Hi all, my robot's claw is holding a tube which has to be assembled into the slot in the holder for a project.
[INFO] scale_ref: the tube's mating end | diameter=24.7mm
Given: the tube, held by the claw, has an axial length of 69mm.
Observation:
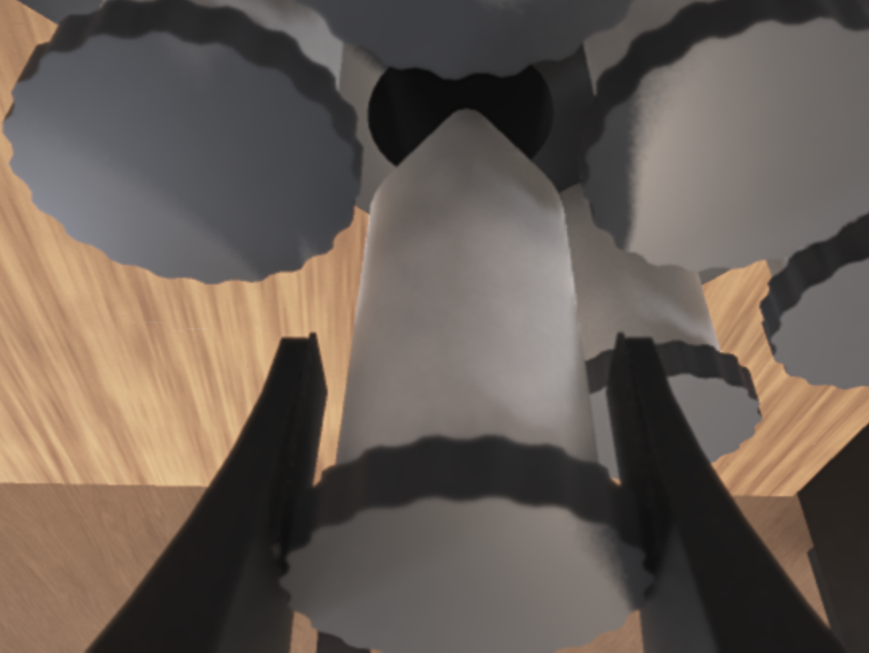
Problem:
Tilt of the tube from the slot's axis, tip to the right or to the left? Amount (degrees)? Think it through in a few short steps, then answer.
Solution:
Tip at [466, 127]
50 mm back along its center line: [466, 404]
If it were straight, that would be at [483, 433]
The difference has a component of 14.9 px to the left
At about 9.63 px/mm, that's 14.9 / 9.63 = 1.5 mm
Its tail end leans asin(1.5 / 50) = 2° that way, so its tip points to the right
Answer: 2 degrees right

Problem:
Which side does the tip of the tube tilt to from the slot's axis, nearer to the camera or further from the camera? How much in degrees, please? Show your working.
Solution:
If it were straight, the tube would be seen about 40° from end-on
It's seen about 34° from end-on
Its tail end leans 40 - 34 = 6° nearer to the camera, so its tip points further from the camera
Answer: 6 degrees further

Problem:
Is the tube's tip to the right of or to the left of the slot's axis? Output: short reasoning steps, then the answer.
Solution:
Tip at [466, 127], slot at [460, 119]
Gap along the axis ≈ 1.5 mm
Pushed straight in, it lands at [466, 120]
Its miss has a component of 5.6 px to the right
Scale that way ≈ 6.74 px/mm
Offset = 5.6 / 6.74 = 0.8 mm
Answer: right
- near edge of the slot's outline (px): [456, 39]
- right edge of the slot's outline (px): [553, 114]
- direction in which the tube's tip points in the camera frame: [0.00, -0.69, 0.73]
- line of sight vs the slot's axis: 40 degrees
